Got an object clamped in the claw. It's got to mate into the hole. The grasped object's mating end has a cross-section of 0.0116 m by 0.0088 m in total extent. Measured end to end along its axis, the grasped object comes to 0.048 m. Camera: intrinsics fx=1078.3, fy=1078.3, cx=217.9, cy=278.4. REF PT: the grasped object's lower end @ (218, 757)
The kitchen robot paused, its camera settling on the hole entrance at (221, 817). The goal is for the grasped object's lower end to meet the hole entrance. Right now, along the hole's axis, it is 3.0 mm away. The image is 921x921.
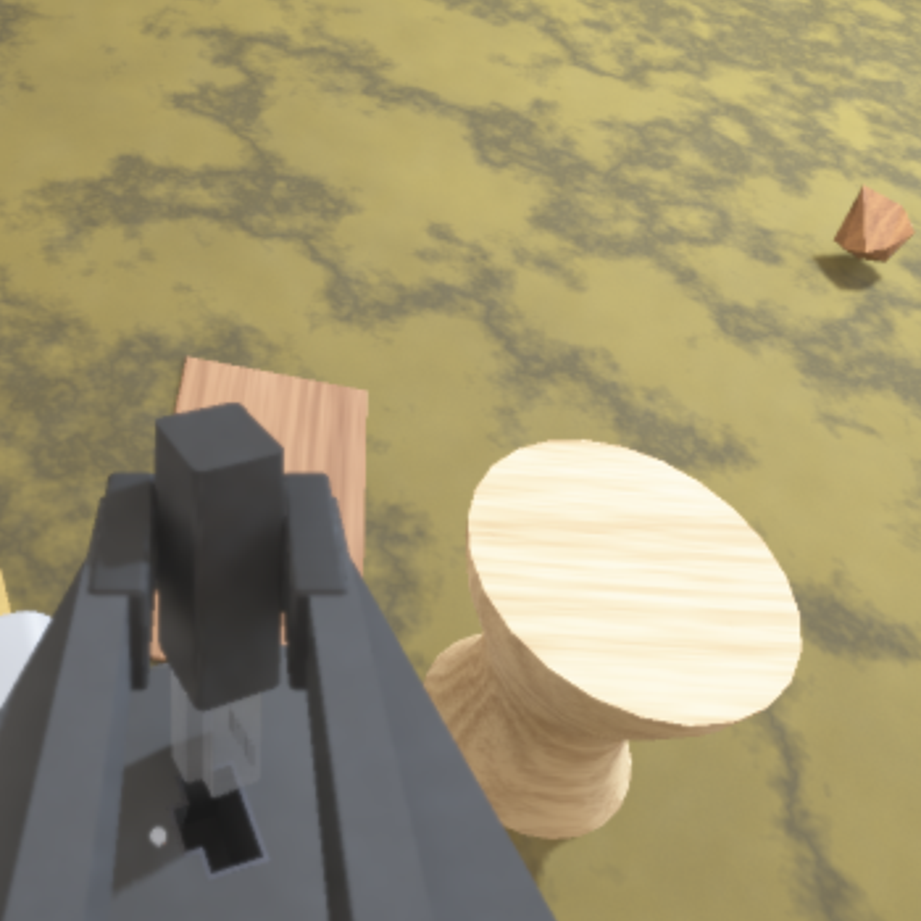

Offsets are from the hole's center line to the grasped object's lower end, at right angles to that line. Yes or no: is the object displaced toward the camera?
No
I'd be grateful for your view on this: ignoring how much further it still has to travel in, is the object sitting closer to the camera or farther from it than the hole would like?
farther
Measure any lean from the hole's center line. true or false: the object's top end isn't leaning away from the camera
false
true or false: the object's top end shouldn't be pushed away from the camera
true
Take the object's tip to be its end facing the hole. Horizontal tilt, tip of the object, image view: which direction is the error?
Right
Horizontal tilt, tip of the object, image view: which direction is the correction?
Left
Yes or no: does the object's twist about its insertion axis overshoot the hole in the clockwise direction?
No
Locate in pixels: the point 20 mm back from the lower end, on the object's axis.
(218, 634)
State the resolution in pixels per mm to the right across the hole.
7.9
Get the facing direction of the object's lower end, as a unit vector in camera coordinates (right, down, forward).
[0.00, 0.93, 0.37]
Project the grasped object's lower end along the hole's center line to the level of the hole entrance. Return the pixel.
(214, 768)
